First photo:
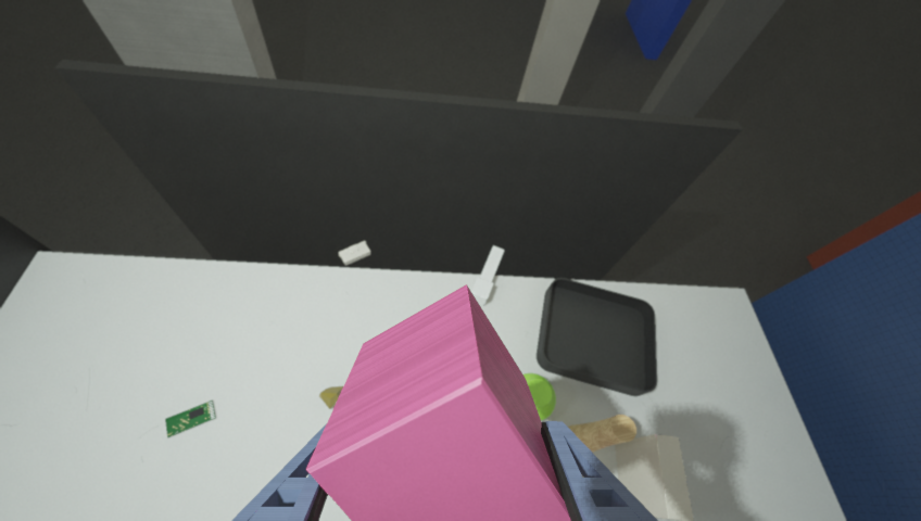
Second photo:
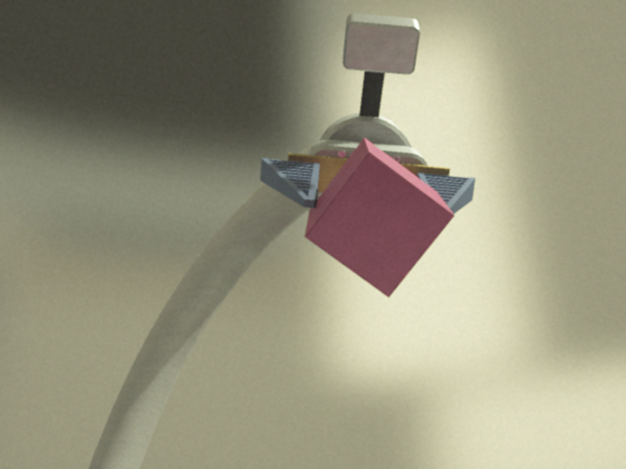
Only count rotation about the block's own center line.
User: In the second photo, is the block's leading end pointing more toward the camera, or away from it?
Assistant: toward
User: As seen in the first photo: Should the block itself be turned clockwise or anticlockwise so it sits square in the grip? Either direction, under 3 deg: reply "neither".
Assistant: clockwise
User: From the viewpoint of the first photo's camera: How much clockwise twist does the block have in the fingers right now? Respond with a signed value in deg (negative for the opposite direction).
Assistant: -31
